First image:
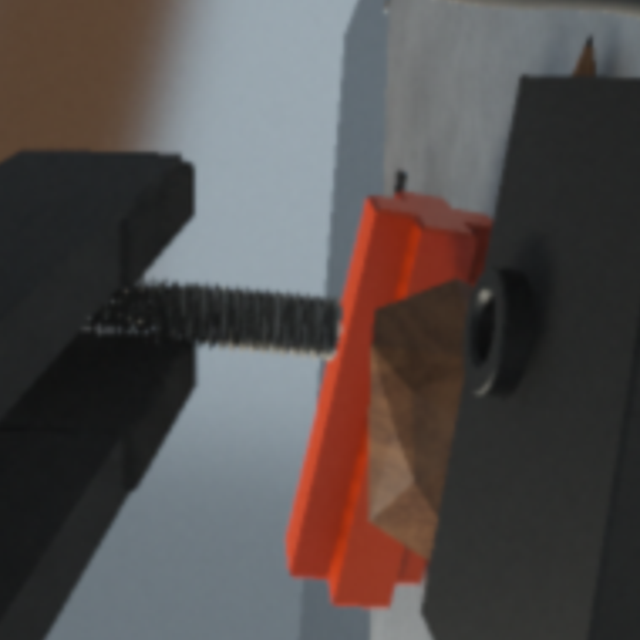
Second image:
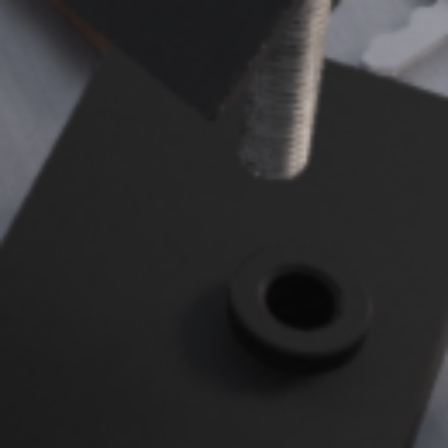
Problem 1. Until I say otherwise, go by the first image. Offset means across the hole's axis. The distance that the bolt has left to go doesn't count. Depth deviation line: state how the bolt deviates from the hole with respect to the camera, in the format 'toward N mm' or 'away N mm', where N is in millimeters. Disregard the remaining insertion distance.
toward 6.4 mm
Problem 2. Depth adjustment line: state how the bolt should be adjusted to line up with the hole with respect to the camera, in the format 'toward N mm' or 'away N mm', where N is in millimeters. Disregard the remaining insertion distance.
away 6.4 mm
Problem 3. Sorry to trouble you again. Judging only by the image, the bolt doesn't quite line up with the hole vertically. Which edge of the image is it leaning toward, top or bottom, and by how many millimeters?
Bottom, 2.5 mm
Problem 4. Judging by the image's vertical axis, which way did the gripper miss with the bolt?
Down
